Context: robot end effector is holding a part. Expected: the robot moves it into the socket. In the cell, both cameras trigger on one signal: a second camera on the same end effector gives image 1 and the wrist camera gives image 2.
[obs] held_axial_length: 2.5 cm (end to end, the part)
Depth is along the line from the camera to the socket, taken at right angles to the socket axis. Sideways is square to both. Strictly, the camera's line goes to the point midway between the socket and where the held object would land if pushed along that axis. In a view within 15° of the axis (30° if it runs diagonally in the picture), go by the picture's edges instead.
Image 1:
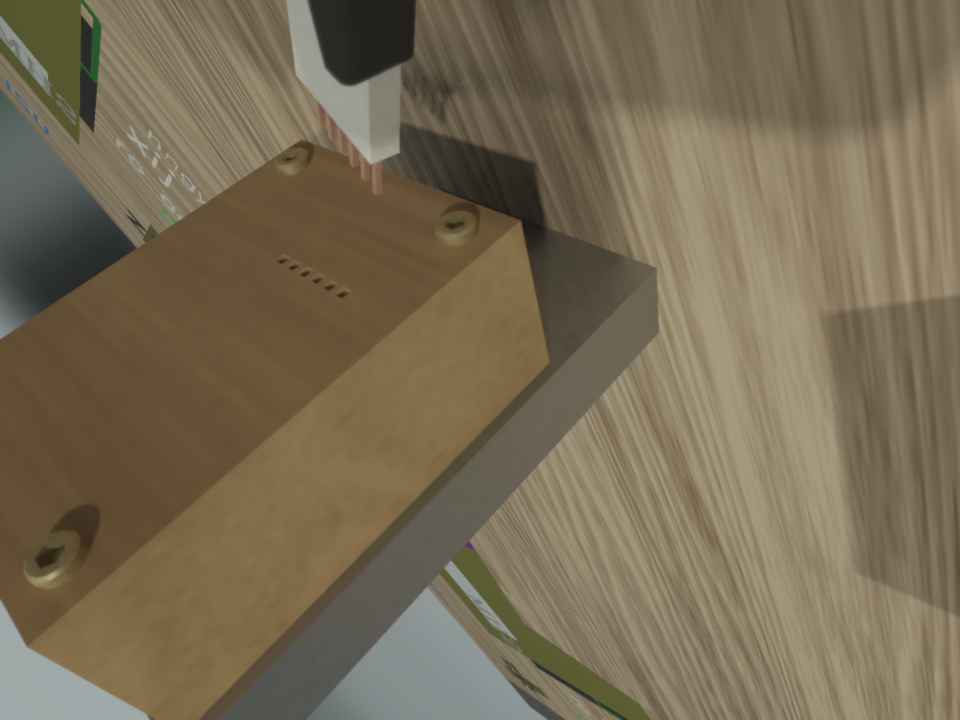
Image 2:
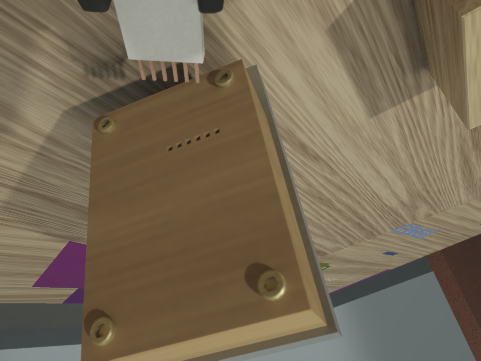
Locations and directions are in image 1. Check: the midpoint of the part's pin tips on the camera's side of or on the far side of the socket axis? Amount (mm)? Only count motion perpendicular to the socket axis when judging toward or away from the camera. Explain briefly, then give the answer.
Image 1: tip at (349, 157), socket at (311, 275)
Image 2: tip at (170, 80), socket at (193, 140)
Let g be the gap along the axis, d the offset away from image 1's camera, and s the offset to the right in image 1
s ≈ 9.8 mm
In image 1 it looks 10.5 mm out along the axis: 0.82 g + 0.56 d - 0.04 s = 10.5
In image 2 it looks 4.6 mm across the axis (right is positive): -0.66 d + 0.75 s = 4.6
Solving: g = 10.4 mm, d = 4.2 mm
Final answer: 4.2 mm to the far side

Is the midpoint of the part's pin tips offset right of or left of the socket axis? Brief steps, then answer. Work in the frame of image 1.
Tip at (349, 157), socket at (311, 275)
Gap along the axis ≈ 10.3 mm
Pushed straight in, it lands at (376, 227)
Its miss has a component of 78.5 px right
Scale that way ≈ 8.0 px/mm
Offset = 78.5 / 8.0 = 9.8 mm
Final answer: Right

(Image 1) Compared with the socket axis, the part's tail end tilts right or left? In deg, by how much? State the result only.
12° right

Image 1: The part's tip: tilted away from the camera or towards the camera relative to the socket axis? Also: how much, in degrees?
18° away

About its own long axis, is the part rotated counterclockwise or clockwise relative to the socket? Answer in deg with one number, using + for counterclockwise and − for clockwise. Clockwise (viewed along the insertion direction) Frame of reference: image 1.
-12

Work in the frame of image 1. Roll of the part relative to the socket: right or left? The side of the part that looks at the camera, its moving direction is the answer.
Left

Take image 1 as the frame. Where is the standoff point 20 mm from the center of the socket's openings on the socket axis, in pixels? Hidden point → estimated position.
(237, 128)

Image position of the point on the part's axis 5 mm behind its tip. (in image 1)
(346, 123)

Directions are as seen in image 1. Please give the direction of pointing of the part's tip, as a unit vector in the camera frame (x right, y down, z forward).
[-0.11, 0.52, 0.85]

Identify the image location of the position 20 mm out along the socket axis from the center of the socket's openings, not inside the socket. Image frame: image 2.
(149, 84)

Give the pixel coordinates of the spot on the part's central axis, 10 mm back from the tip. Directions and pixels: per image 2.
(165, 41)

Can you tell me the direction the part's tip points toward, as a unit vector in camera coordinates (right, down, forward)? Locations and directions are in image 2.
[-0.03, 0.58, 0.81]

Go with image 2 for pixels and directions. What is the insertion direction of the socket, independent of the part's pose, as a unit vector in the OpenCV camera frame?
[0.31, 0.45, 0.84]

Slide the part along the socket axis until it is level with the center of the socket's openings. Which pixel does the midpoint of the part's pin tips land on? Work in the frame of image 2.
(189, 107)
